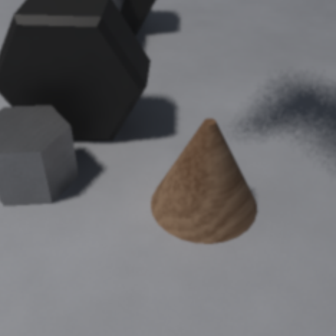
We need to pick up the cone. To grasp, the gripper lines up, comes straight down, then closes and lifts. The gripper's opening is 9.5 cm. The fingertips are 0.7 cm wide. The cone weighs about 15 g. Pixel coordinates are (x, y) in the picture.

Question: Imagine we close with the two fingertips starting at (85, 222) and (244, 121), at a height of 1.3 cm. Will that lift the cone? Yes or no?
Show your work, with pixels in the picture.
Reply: Way in: clear.
The fingers overlap it by 0.8 cm from their tips.
They meet a corner or a slope.
That's too steep for friction to hold.
Answer: No
